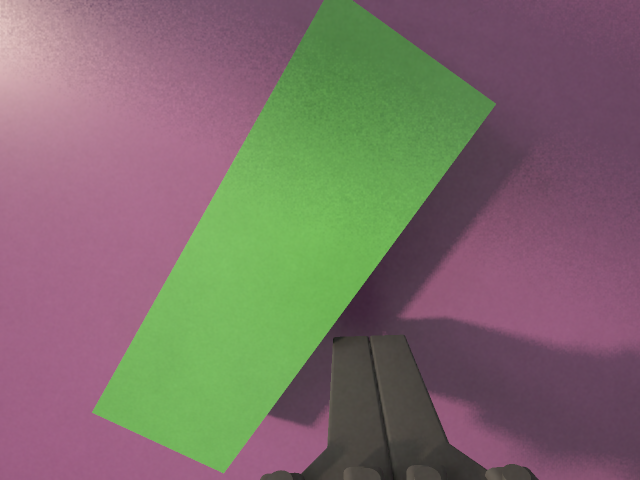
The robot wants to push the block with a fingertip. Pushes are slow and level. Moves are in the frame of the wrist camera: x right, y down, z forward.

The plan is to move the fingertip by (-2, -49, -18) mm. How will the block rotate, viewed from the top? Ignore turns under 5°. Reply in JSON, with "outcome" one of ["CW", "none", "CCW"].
{"outcome": "CCW"}

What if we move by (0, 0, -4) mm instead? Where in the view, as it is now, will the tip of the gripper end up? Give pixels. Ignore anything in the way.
(371, 376)

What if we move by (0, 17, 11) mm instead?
(365, 416)

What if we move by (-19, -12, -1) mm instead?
(301, 331)

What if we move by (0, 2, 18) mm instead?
(363, 361)

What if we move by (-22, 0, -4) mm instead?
(292, 376)

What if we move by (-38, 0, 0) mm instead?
(237, 371)
